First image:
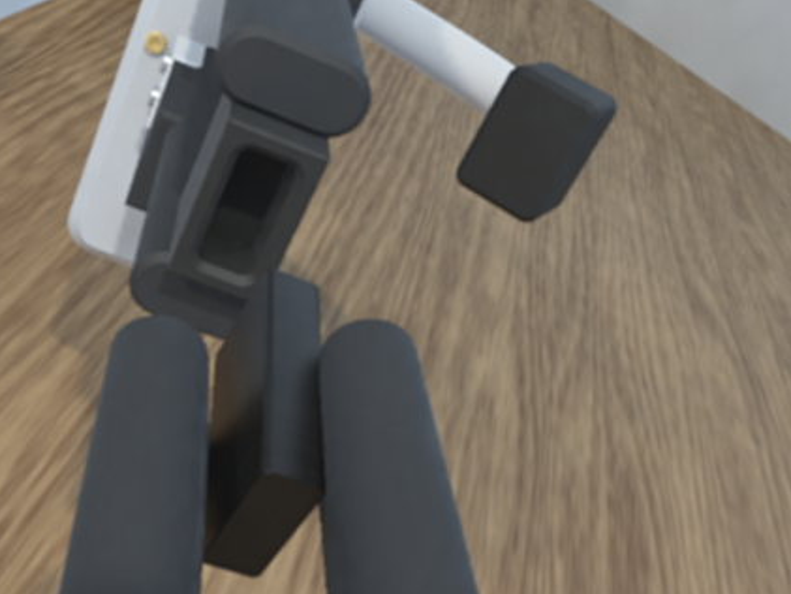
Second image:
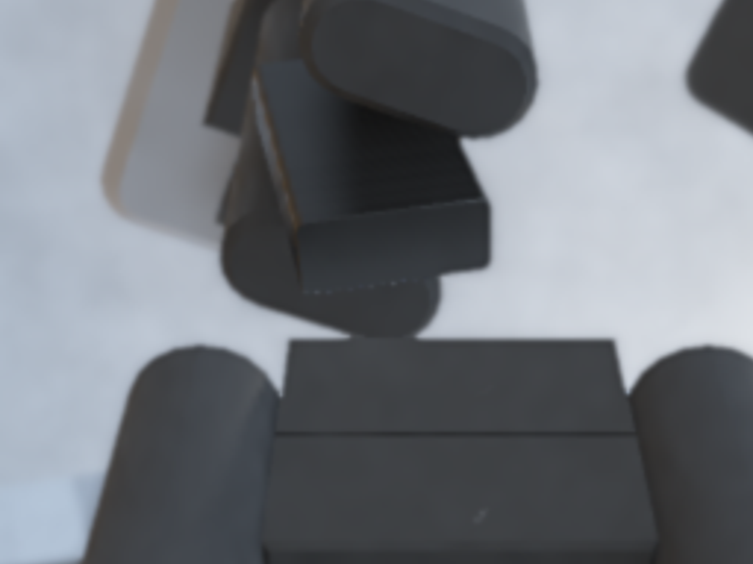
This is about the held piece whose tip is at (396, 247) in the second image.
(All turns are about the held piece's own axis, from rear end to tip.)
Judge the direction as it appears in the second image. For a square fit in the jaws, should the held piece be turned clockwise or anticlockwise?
Clockwise

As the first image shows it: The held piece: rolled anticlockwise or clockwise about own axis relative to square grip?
Clockwise

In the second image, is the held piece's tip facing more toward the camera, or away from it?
Toward

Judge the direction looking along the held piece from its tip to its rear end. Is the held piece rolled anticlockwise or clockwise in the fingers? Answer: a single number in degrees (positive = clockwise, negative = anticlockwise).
-23.4

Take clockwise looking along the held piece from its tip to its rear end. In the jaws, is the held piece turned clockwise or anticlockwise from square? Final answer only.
Anticlockwise
